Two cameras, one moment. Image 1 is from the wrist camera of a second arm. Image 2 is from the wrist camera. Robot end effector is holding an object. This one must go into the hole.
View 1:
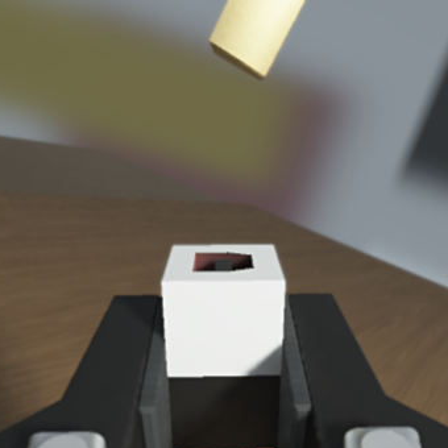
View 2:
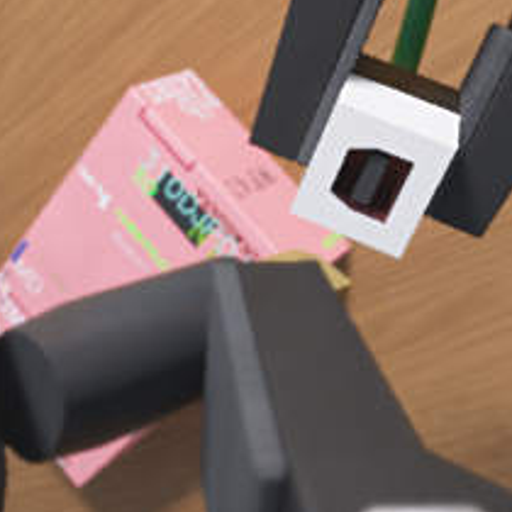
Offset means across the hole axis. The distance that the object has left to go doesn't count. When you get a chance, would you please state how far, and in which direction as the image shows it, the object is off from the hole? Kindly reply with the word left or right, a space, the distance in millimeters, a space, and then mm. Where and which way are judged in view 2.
left 2 mm
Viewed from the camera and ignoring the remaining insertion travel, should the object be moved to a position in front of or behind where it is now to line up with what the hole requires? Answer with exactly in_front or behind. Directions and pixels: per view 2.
in_front
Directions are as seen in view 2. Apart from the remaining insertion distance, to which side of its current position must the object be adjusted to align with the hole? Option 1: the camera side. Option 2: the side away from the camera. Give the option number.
1
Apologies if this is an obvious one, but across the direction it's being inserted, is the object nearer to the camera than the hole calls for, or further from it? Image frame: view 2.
further
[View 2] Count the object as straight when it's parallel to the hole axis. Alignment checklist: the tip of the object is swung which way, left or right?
right
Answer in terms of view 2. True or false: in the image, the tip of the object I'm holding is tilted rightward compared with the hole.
True
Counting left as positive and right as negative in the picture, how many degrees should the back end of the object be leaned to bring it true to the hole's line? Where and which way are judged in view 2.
-29°
